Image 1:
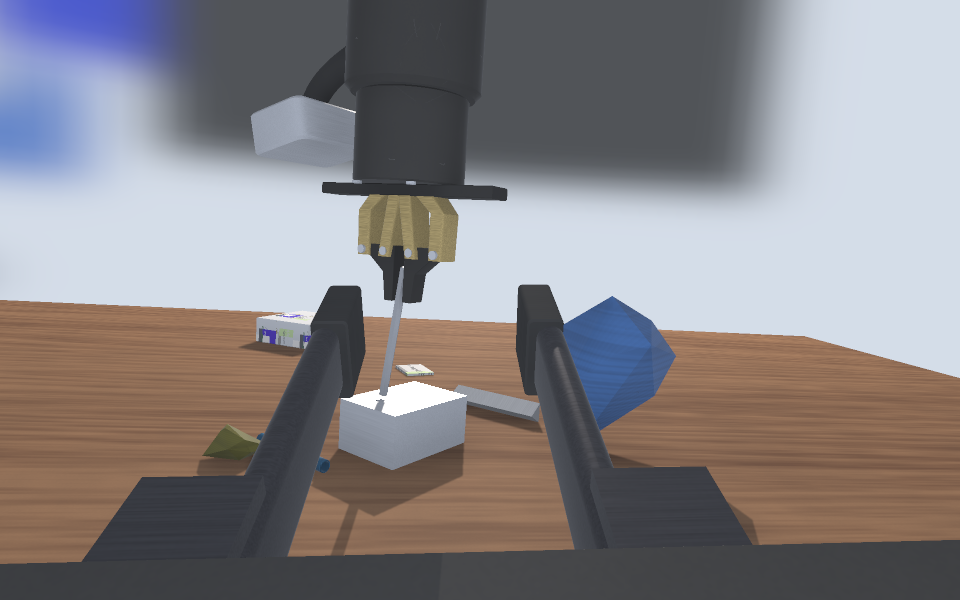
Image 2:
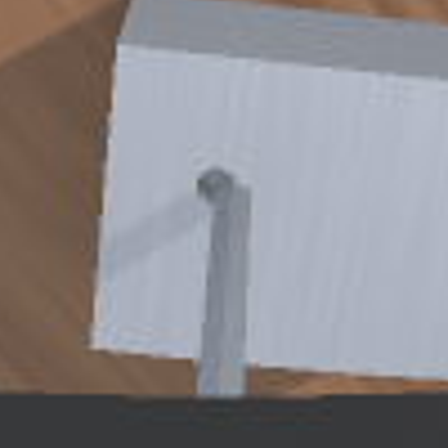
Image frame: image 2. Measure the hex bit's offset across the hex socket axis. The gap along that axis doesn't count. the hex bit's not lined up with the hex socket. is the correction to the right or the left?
to the left
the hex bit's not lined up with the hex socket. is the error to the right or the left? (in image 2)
to the right
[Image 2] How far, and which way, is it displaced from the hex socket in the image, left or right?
2 mm right
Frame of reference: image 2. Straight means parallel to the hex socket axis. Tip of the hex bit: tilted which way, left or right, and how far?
2.4° to the right
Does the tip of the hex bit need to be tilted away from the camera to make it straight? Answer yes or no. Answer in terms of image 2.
yes
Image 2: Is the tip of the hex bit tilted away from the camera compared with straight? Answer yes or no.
no
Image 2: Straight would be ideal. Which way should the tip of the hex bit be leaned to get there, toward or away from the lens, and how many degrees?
Away from the lens, 10.2°
